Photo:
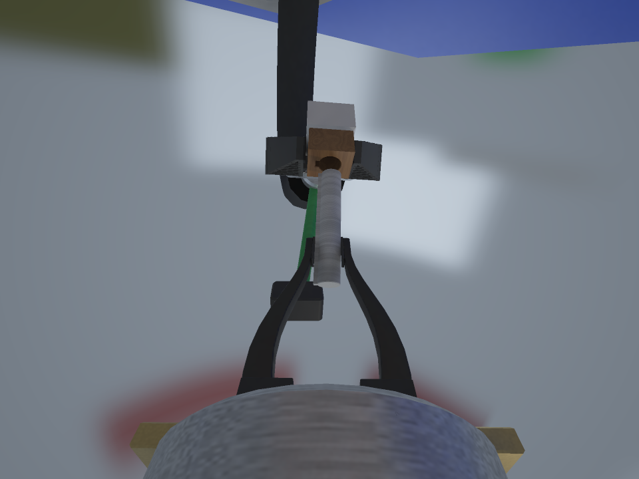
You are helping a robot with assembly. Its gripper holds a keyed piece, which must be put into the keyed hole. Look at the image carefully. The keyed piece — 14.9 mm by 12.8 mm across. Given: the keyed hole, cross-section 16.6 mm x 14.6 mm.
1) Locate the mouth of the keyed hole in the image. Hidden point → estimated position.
(329, 164)

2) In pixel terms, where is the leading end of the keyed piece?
(331, 174)

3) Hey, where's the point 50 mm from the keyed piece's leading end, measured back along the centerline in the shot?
(329, 245)

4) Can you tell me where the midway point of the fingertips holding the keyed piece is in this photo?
(327, 240)

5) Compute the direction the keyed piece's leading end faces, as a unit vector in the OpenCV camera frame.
[0.03, -0.91, 0.41]

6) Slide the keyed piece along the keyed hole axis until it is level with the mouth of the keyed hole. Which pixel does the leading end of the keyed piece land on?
(331, 167)

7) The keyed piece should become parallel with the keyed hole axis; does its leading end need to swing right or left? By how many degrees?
Left, 2°

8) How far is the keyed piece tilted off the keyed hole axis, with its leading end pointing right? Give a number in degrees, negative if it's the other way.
2

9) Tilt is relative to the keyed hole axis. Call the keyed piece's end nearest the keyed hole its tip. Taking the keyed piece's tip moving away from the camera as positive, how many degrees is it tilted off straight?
-5°

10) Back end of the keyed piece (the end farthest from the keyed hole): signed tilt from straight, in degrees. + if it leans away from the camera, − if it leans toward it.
5°

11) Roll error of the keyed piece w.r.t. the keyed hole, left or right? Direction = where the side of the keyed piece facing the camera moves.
Left

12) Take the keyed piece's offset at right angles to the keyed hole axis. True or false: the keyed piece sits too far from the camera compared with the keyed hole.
True

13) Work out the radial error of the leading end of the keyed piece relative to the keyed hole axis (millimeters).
2.9 mm
